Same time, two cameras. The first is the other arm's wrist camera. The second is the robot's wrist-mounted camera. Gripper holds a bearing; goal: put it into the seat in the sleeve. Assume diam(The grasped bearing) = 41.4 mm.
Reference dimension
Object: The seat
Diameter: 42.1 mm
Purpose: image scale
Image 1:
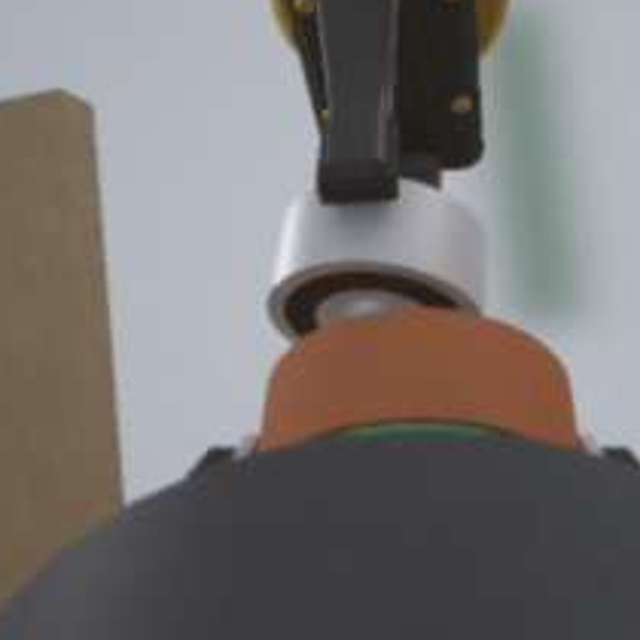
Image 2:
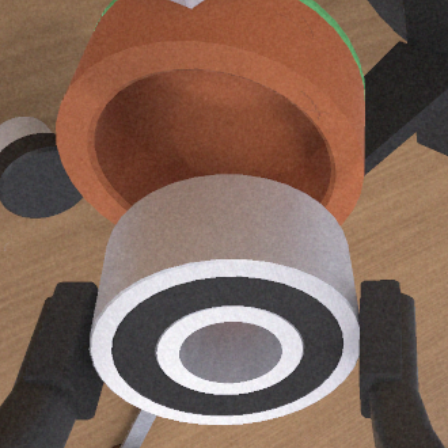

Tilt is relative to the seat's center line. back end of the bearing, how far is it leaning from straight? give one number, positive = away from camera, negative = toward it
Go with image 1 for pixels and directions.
-9°
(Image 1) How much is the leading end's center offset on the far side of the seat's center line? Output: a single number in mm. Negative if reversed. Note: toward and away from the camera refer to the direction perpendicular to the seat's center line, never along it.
-3
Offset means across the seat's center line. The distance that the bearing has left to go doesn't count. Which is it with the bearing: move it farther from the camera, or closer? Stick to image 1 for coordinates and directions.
Move it farther from the camera, 3 mm.
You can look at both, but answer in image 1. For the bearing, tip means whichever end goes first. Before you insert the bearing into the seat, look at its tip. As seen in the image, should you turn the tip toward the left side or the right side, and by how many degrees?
The right side, 5 degrees
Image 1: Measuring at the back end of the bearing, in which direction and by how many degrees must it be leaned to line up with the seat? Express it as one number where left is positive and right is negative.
+5°
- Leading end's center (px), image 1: (375, 322)
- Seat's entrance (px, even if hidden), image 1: (418, 404)
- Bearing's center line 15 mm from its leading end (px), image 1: (383, 257)
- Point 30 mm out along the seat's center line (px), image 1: (418, 279)
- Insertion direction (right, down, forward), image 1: [0.00, 0.75, -0.66]
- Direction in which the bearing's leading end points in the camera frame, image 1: [-0.08, 0.84, -0.53]
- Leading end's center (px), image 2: (231, 267)
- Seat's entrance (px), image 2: (214, 169)
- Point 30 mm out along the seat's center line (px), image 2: (185, 306)
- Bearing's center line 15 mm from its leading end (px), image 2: (231, 334)
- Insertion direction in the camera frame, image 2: [0.00, -0.77, 0.64]
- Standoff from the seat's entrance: 16 mm
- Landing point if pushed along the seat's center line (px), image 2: (243, 199)
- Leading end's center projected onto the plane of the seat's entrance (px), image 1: (372, 394)
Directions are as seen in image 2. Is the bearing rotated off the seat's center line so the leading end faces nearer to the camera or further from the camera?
Further
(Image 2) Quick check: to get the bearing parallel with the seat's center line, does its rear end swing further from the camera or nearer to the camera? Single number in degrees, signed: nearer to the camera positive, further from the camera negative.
-8
